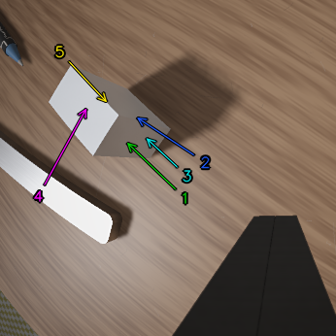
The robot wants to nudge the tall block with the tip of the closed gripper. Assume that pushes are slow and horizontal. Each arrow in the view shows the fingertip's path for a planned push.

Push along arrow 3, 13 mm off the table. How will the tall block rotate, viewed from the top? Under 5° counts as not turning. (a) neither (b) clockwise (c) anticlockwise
a
